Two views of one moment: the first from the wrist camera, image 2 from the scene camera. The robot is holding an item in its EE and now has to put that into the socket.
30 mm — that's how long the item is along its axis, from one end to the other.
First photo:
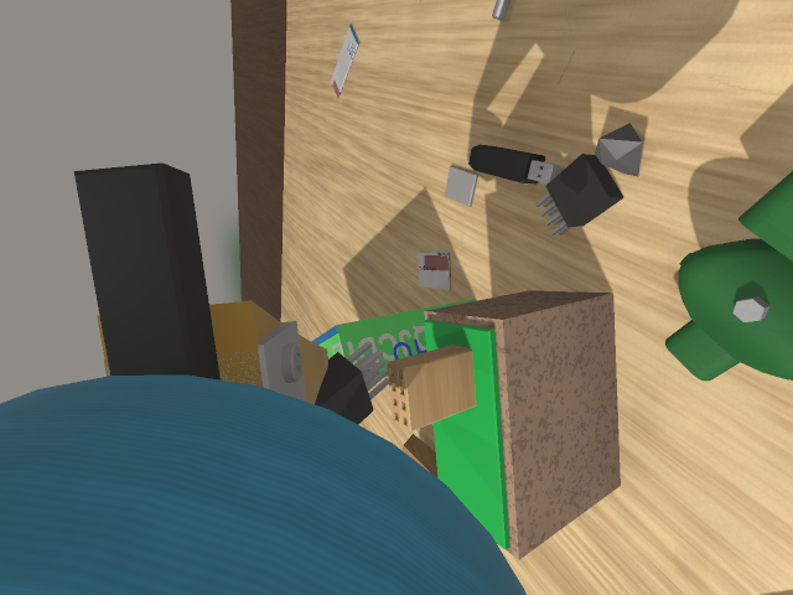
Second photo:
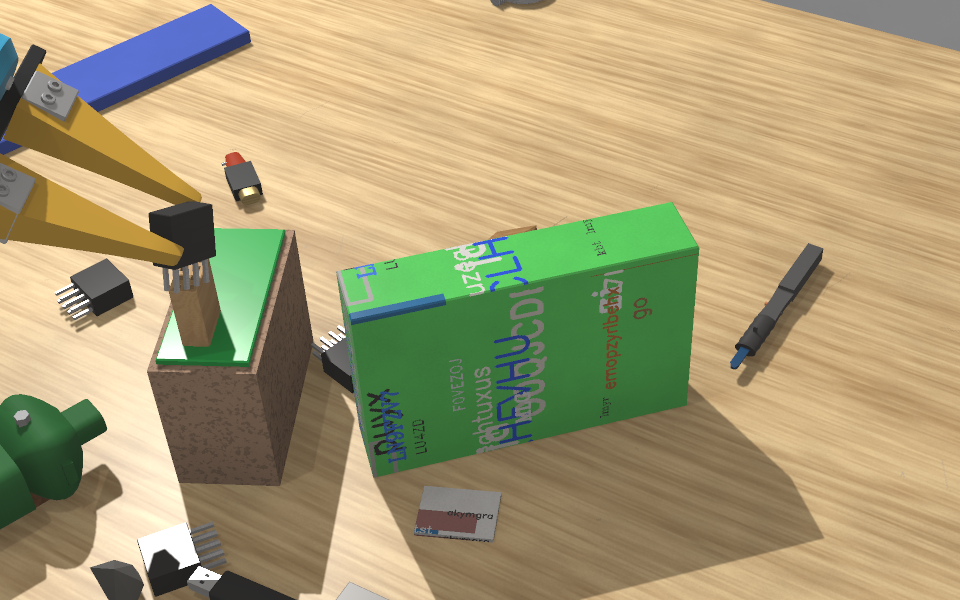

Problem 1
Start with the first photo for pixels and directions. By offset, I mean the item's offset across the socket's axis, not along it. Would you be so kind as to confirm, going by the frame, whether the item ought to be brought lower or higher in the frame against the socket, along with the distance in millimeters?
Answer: Lower, 12 mm
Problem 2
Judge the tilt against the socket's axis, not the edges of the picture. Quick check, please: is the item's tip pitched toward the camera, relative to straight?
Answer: Yes
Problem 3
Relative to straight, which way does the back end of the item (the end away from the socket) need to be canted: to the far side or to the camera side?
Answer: Camera side
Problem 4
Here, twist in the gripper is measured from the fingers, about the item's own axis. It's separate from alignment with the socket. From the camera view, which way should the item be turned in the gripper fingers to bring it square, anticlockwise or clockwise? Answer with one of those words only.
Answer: anticlockwise
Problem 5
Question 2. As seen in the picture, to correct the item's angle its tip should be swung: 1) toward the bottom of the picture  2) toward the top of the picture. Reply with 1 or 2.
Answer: 1
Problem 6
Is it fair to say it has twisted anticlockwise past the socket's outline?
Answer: No
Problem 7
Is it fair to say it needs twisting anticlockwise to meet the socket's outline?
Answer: Yes
